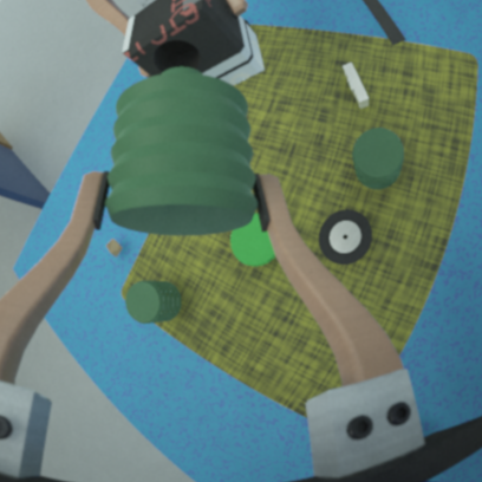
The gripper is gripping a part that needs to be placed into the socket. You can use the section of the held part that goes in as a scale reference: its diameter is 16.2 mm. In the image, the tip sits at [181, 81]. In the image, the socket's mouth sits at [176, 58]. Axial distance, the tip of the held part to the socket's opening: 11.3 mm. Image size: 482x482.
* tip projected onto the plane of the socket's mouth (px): [182, 58]
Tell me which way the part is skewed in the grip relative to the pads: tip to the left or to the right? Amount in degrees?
0 deg
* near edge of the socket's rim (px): [177, 40]
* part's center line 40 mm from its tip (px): [181, 203]
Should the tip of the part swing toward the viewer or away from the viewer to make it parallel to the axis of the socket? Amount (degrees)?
away, 8 deg
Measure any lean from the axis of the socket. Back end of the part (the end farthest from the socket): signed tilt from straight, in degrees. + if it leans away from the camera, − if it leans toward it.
8°
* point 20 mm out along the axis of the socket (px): [175, 102]
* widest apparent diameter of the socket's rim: 47 px
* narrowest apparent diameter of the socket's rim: 35 px
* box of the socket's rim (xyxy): [153, 40, 200, 75]
